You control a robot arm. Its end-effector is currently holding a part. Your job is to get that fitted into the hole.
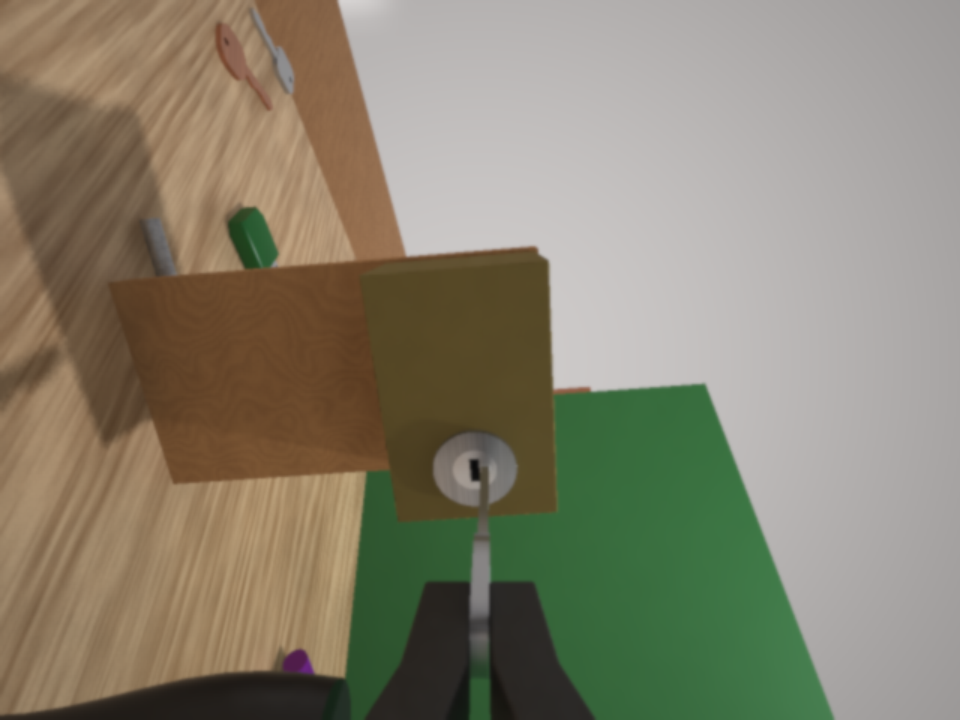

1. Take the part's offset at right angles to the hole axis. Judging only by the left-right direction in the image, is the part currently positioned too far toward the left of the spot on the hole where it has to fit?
No
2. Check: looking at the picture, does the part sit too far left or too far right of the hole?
Too far right
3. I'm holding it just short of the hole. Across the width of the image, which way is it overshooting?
To the right.
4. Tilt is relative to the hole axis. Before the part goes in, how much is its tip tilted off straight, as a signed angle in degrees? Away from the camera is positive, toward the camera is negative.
-11°
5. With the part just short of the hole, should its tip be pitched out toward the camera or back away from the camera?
Back away from the camera
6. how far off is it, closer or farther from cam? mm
closer, 2.1 mm
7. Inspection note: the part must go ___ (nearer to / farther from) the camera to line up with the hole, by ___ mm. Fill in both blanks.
Farther from, 2.1 mm
